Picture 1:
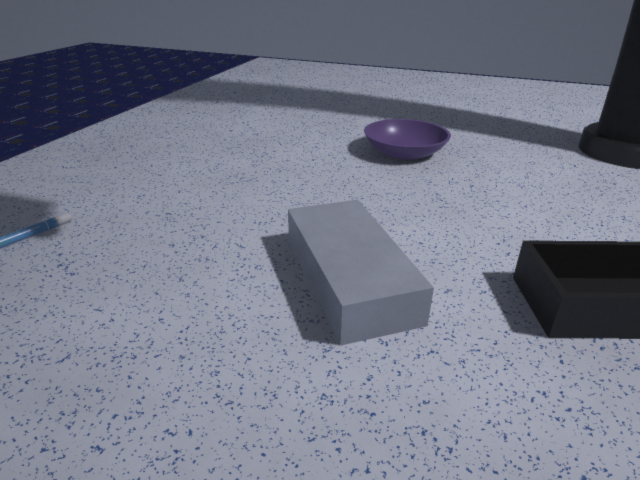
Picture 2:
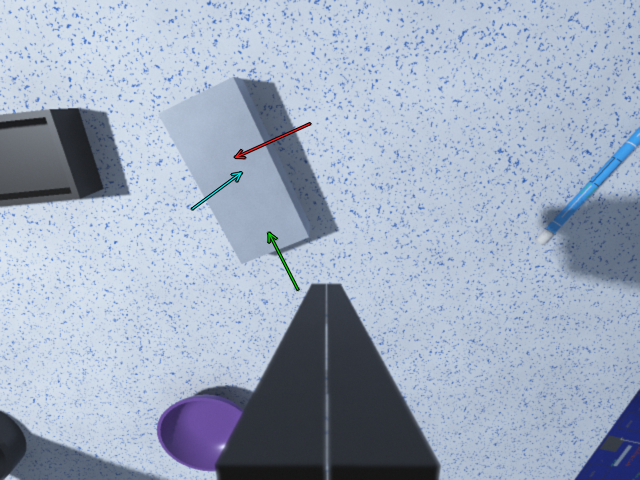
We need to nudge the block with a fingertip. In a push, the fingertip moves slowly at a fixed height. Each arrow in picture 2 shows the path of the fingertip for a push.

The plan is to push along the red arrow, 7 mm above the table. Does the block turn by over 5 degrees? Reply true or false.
true
